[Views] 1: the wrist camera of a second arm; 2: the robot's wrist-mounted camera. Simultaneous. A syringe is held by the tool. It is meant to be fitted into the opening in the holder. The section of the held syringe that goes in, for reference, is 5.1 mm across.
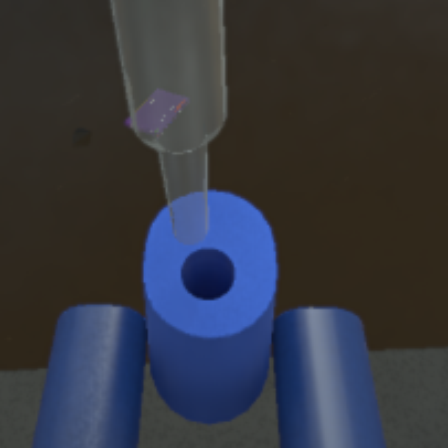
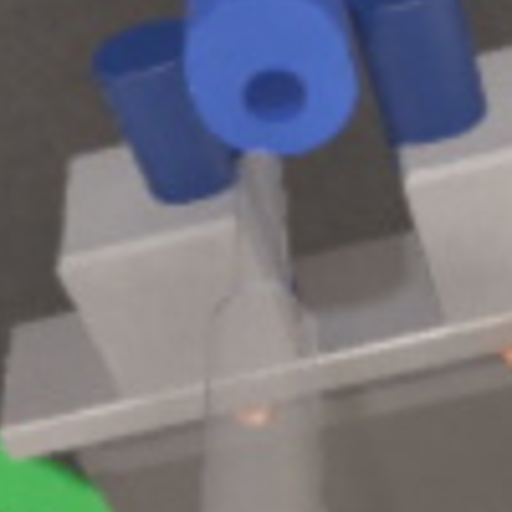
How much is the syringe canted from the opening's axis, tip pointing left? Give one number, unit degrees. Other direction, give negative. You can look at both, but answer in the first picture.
-3
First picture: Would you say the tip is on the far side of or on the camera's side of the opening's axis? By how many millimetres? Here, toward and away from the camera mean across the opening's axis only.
Camera's side, 0.9 mm
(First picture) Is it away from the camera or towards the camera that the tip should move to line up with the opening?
Away
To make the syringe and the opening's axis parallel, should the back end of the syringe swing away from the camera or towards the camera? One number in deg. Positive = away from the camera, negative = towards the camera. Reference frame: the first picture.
6
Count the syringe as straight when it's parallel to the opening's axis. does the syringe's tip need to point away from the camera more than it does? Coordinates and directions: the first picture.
no
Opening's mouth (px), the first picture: [208, 273]
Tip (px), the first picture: [190, 227]
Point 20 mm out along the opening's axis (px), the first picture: [208, 156]
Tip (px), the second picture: [260, 164]
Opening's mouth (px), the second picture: [274, 96]
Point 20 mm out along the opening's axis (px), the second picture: [280, 219]
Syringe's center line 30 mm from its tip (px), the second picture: [262, 422]
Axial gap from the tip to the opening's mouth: 9.6 mm
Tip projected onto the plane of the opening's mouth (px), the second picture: [258, 108]
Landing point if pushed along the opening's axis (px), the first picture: [191, 280]
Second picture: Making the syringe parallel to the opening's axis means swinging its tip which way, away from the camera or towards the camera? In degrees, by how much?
Away, 7°
